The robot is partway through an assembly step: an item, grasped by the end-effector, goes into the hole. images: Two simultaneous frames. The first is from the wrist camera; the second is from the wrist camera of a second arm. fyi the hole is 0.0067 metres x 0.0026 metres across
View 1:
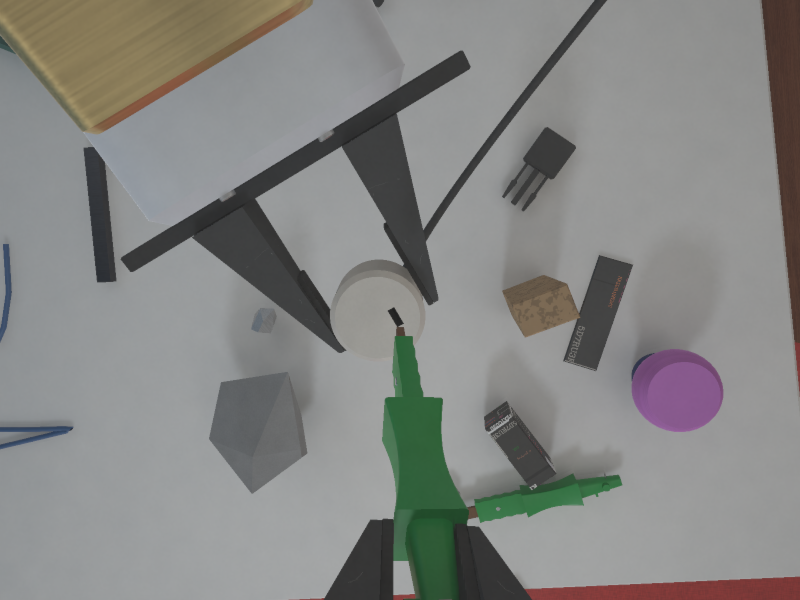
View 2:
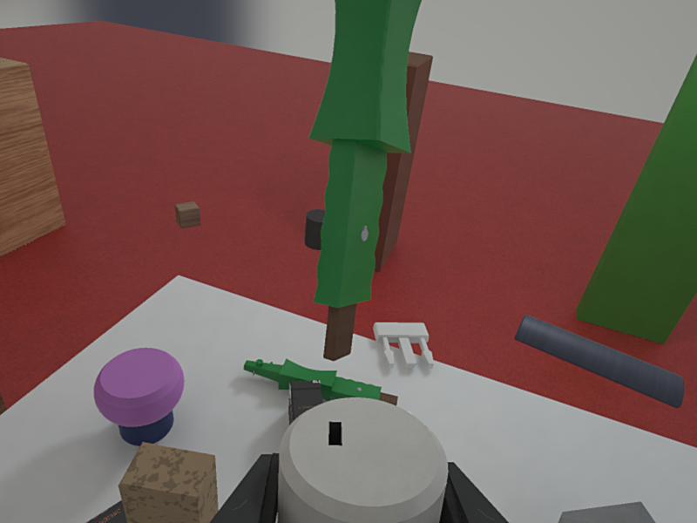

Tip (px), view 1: (399, 335)
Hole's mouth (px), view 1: (395, 317)
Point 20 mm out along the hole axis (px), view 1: (395, 336)
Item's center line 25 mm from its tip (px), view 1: (406, 385)
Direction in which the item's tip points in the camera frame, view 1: [-0.06, -0.47, 0.88]
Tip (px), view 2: (337, 356)
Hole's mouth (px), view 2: (335, 433)
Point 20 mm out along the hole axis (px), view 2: (342, 344)
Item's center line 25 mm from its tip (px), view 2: (352, 223)
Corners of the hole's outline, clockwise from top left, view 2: (328, 421), (341, 422), (342, 445), (328, 445)
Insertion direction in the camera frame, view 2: [-0.07, 0.94, 0.34]
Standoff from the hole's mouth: 16.8 mm
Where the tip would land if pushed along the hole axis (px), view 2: (331, 429)
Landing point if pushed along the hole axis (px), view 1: (399, 319)
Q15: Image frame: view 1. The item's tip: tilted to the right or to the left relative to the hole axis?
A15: Left
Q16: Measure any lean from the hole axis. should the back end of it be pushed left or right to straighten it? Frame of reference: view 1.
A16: left
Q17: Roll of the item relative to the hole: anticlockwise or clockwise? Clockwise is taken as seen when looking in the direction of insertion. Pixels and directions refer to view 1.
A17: Clockwise
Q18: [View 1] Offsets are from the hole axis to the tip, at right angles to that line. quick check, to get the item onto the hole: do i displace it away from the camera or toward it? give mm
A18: toward the camera, 0.7 mm
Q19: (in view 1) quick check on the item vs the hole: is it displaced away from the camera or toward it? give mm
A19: away from the camera, 0.7 mm
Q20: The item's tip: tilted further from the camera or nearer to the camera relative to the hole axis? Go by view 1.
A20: Nearer
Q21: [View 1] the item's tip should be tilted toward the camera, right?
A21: no
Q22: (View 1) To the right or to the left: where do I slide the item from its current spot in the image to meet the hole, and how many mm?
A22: To the left, 1.2 mm
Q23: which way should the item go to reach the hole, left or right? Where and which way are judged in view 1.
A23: left
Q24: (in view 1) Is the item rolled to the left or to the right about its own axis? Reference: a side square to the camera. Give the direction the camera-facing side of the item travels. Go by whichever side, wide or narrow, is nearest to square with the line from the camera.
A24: Right
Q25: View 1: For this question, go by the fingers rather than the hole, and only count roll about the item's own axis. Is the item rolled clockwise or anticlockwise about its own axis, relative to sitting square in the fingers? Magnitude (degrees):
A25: 1° anticlockwise
